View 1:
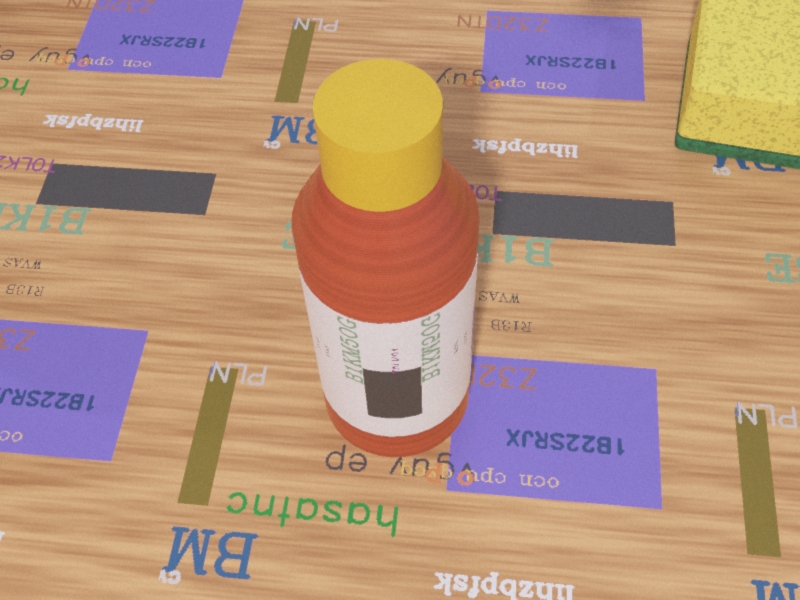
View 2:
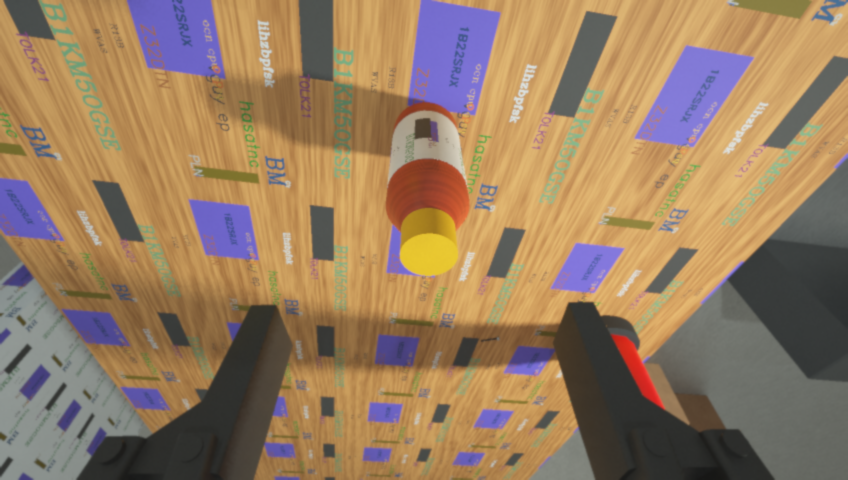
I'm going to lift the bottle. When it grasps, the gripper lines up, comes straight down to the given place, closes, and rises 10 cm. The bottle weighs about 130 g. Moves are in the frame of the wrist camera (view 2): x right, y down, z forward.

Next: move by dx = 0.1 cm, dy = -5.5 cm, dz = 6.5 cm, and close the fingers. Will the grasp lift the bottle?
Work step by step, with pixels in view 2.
Open fingertips: (340, 172) and (511, 171)
Their height above the table: 11.1 cm
Way in: clear.
Between the pads: nothing. They close 1.2 cm to the side of it.
Answer: No.
